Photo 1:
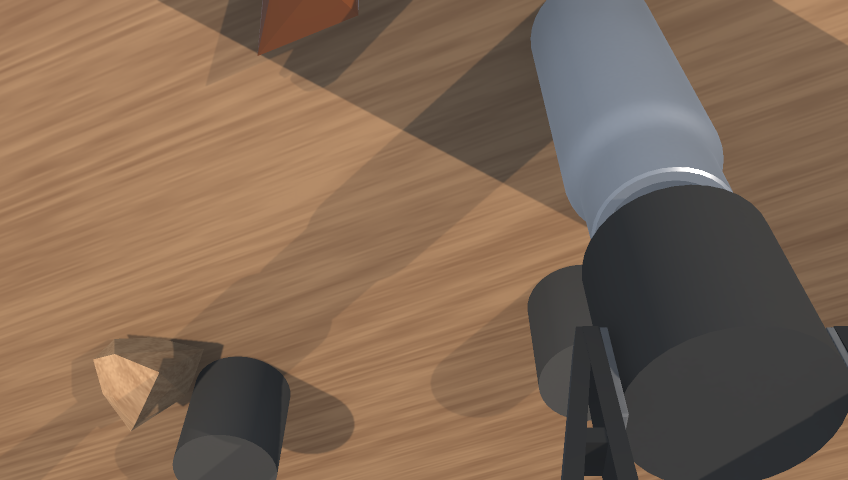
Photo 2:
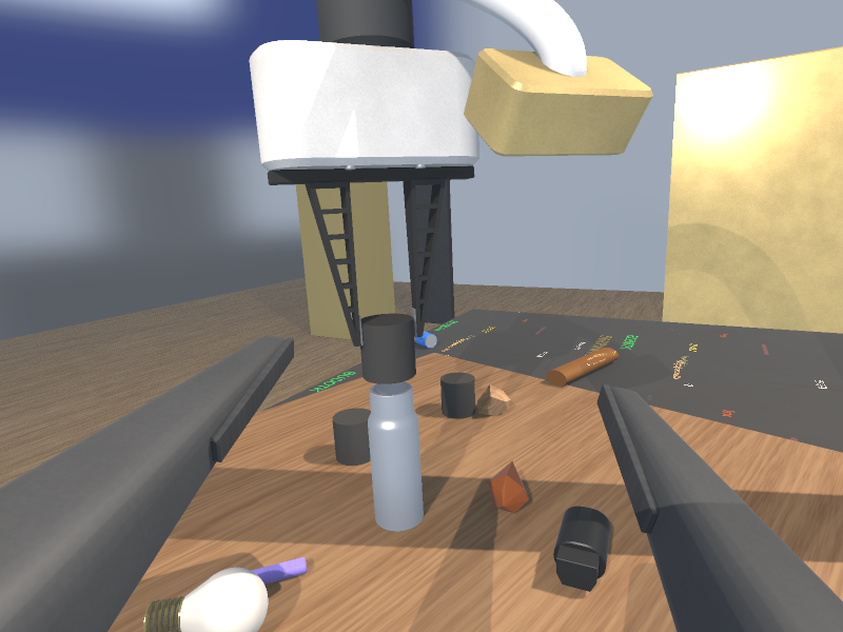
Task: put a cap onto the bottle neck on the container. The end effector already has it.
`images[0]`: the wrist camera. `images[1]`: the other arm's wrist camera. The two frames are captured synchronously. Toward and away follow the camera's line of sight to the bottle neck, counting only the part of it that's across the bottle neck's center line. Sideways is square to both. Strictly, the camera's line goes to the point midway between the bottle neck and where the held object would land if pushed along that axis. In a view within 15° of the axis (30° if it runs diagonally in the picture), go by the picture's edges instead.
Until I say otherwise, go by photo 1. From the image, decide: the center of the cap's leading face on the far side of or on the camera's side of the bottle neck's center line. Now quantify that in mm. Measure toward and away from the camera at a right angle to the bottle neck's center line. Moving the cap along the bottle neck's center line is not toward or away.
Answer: far side, 1 mm

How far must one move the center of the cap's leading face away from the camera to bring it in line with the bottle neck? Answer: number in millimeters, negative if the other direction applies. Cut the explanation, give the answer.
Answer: -1

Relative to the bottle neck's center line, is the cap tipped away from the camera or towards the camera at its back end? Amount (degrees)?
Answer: 0.0°

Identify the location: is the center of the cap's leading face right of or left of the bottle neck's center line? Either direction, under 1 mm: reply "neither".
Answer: neither

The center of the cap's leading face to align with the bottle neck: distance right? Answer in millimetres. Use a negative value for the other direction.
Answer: 0

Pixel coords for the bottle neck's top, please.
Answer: [666, 231]

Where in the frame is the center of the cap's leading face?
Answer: [675, 263]

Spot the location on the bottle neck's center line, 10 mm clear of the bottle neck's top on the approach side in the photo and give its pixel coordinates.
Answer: [680, 270]

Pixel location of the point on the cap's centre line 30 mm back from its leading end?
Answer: [730, 408]

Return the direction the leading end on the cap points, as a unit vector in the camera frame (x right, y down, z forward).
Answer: [0.00, -0.58, 0.81]

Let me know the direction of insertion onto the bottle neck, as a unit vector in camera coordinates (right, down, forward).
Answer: [0.00, -0.58, 0.81]

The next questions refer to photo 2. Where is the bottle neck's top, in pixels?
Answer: [390, 388]

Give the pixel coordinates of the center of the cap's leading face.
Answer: [389, 374]

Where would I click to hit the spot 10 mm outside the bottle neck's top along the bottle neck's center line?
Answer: [389, 370]

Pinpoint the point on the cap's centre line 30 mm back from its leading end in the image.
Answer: [385, 320]

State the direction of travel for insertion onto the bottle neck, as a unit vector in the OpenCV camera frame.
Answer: [0.05, 0.97, 0.22]

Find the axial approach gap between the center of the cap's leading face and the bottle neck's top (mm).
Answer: 7 mm

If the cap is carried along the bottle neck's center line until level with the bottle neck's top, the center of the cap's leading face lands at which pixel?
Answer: [390, 387]

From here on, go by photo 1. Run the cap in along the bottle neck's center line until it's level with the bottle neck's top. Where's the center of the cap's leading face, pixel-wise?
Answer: [665, 235]
